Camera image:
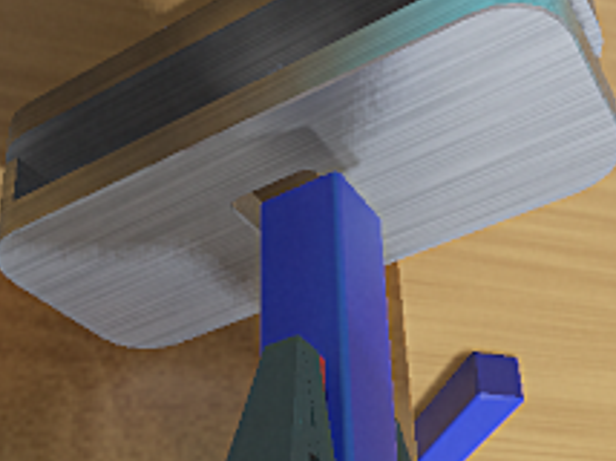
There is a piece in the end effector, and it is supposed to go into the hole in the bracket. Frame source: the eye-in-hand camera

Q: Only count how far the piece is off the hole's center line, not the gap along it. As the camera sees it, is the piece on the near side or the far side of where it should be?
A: the near side

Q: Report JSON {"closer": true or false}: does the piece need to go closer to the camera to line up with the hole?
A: {"closer": false}

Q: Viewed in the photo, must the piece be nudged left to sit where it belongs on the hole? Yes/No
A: Yes

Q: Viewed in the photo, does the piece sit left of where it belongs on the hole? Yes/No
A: No

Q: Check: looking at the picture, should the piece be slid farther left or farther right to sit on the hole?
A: Farther left

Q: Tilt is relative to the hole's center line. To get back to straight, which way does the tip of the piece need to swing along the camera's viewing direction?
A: Toward the camera

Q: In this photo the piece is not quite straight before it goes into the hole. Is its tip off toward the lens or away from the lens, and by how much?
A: Away from the lens, 2°

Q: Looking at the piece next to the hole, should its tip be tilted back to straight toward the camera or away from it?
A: Its tip should be tilted back toward the camera.
